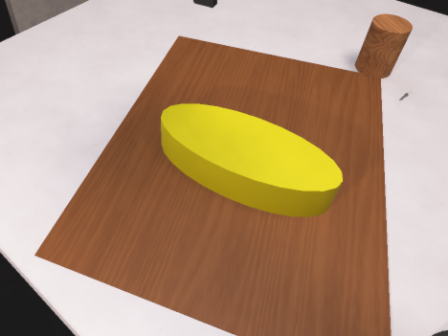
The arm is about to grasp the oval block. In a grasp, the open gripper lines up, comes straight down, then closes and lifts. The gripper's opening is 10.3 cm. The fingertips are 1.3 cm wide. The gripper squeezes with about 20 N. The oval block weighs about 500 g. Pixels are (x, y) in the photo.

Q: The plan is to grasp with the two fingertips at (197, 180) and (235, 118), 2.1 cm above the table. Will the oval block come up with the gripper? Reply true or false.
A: true
